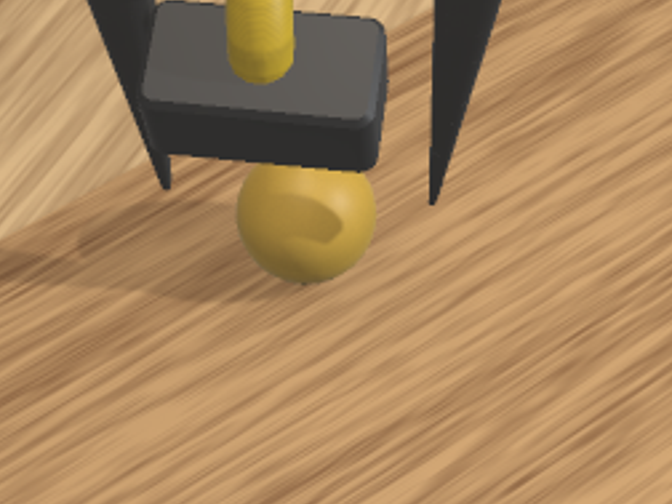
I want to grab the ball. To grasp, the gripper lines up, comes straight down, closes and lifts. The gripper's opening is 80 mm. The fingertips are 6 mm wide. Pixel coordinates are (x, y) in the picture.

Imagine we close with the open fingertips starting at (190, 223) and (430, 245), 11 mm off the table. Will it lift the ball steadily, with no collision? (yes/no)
yes
